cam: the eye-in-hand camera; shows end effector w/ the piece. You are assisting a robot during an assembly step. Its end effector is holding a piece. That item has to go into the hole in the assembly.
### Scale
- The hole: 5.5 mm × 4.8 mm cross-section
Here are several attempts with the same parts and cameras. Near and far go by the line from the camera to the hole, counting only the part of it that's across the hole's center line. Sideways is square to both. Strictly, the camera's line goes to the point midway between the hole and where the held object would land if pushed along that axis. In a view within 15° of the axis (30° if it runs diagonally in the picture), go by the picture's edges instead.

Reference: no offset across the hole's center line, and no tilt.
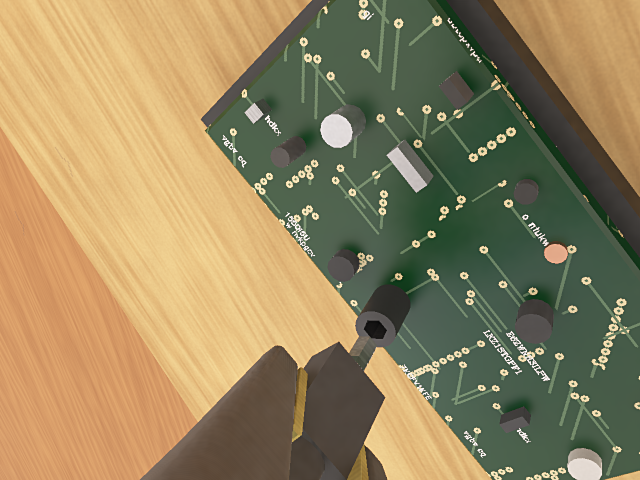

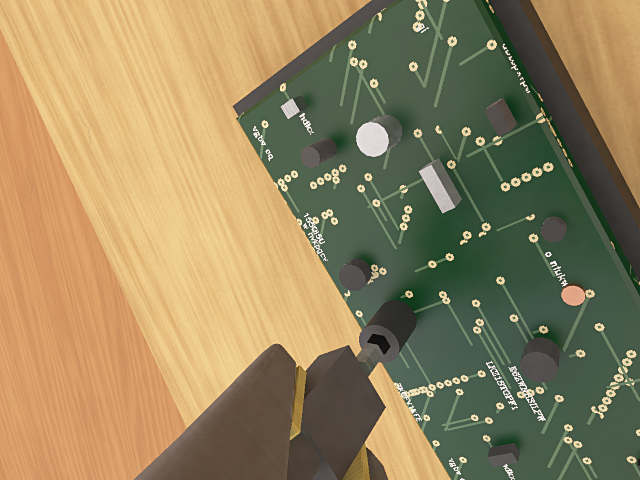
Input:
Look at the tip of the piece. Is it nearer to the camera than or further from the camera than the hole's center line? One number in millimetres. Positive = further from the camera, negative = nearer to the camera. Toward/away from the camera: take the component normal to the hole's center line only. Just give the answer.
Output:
0.0
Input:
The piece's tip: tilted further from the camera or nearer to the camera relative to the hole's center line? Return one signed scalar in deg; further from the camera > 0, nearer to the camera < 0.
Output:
0
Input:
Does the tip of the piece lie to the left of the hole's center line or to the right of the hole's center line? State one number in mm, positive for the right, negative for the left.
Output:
0.0
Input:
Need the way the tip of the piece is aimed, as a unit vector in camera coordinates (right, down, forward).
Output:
[0.45, -0.36, 0.82]

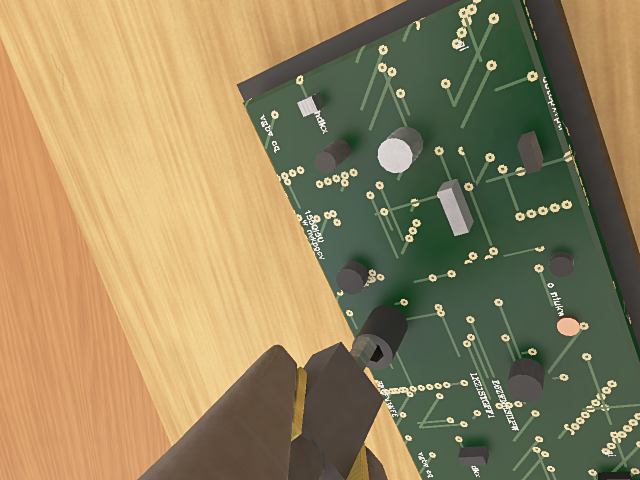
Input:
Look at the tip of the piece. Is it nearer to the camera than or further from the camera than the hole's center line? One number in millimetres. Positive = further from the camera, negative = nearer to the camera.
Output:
-3.3
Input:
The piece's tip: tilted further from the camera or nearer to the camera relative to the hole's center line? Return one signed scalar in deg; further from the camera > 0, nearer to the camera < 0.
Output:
0
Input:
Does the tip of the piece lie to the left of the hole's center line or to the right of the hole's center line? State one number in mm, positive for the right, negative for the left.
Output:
-1.9
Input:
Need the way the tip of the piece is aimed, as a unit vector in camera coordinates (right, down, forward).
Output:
[0.39, -0.42, 0.82]

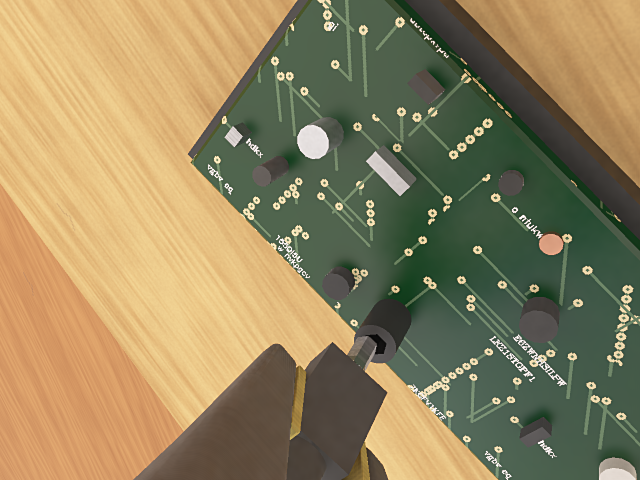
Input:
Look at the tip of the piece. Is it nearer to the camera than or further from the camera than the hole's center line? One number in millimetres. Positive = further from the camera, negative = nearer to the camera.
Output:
+1.0
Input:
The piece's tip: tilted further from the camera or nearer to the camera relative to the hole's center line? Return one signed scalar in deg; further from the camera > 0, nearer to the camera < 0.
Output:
-3
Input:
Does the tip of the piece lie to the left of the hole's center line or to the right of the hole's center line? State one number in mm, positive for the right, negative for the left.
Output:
-1.4
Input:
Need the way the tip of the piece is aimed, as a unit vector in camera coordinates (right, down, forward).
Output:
[0.39, -0.42, 0.82]

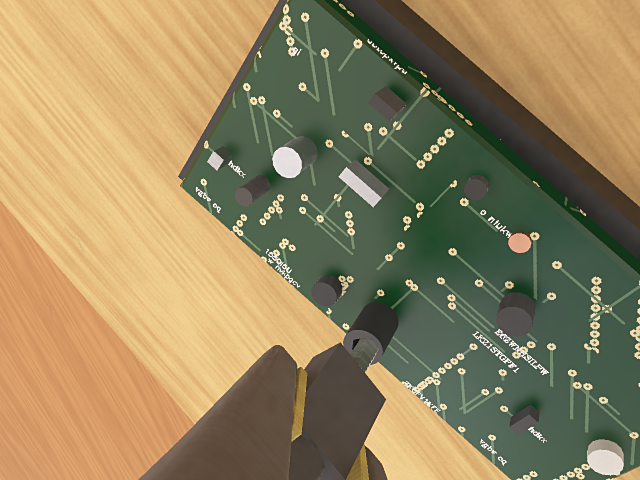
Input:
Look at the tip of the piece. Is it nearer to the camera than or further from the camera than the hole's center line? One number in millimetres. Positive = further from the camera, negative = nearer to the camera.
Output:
-4.8
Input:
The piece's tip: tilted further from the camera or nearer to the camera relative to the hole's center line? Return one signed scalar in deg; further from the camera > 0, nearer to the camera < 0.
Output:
0
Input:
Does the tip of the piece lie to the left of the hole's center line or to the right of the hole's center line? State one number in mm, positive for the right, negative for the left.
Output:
+0.9
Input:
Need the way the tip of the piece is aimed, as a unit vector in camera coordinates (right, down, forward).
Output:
[0.41, -0.41, 0.82]

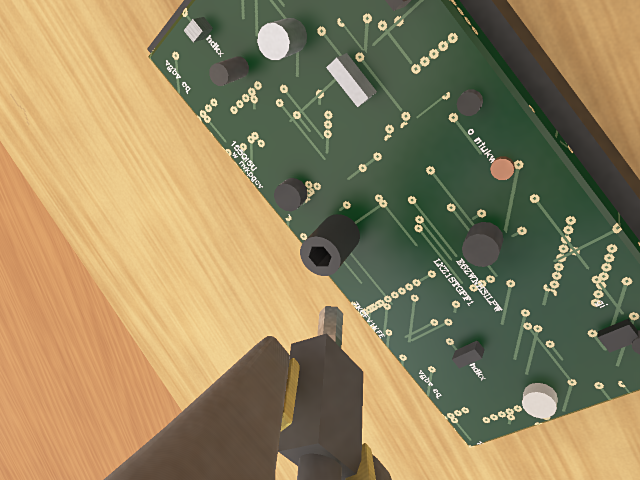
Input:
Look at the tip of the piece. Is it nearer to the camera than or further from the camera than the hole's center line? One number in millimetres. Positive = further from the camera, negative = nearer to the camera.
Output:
+5.0
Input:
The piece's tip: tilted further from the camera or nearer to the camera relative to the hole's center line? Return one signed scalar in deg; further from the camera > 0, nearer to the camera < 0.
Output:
-7
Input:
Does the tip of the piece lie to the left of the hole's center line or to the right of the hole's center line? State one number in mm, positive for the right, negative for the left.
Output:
+9.2
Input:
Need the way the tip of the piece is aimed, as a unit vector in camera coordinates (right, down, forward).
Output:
[0.07, -0.72, 0.69]

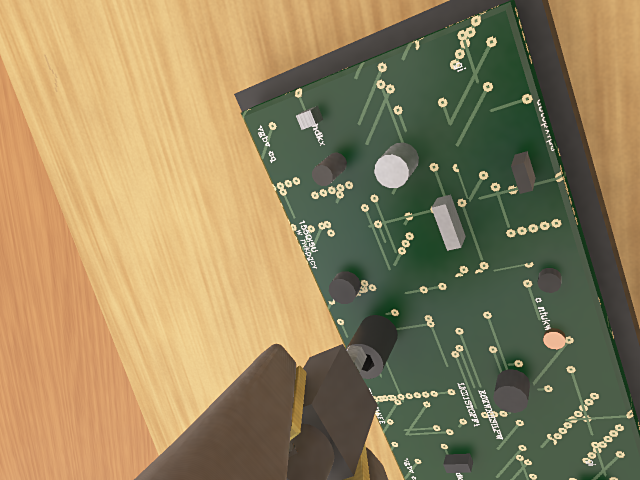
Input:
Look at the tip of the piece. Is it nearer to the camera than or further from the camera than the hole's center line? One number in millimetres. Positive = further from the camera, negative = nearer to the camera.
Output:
-3.3
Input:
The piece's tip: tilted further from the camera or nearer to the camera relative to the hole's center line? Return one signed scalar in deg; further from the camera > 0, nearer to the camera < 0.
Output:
+10
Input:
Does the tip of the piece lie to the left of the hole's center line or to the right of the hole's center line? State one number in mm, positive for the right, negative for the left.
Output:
-2.1
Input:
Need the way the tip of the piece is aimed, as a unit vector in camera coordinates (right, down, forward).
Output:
[0.27, -0.30, 0.91]

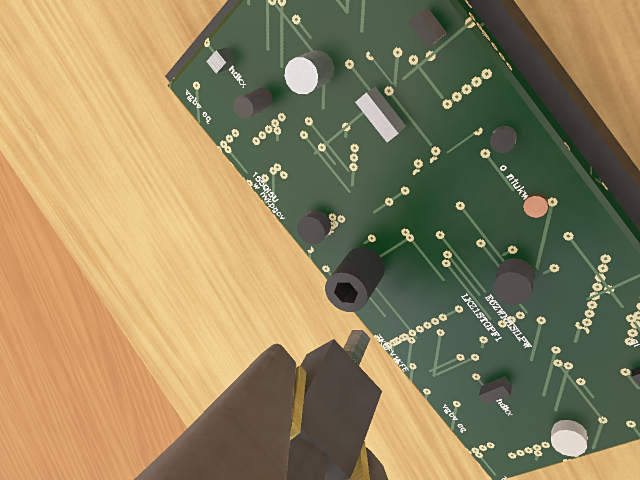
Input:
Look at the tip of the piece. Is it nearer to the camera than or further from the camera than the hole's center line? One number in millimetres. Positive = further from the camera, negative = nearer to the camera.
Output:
+7.7
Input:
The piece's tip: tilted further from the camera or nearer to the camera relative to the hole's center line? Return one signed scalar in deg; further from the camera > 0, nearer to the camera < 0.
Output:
-2
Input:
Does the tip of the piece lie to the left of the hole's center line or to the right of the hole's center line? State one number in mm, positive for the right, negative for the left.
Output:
+7.6
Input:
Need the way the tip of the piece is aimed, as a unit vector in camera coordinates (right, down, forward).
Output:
[0.33, -0.48, 0.81]
